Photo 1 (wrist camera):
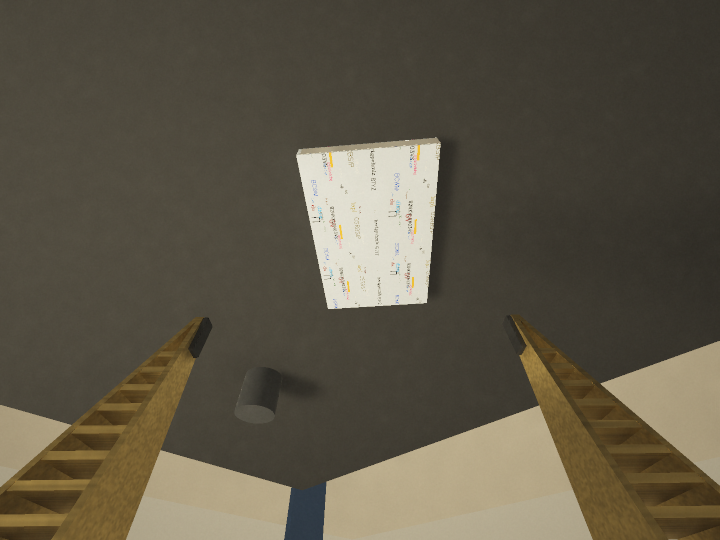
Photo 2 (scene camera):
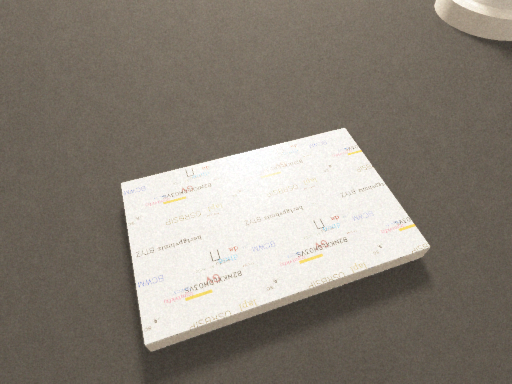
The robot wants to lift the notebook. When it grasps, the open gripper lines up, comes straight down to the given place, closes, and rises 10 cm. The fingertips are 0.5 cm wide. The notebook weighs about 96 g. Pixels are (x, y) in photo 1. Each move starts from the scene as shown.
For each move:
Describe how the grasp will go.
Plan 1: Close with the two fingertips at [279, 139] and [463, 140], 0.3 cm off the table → It slips out as the fingers close.
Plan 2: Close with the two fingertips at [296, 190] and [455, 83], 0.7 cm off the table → It slips out as the fingers close.
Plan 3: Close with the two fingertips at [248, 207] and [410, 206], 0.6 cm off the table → A finger hits the notebook on the way in.
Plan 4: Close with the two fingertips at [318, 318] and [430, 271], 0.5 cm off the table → It slips out as the fingers close.
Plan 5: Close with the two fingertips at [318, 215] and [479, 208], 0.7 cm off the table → A finger hits the notebook on the way in.
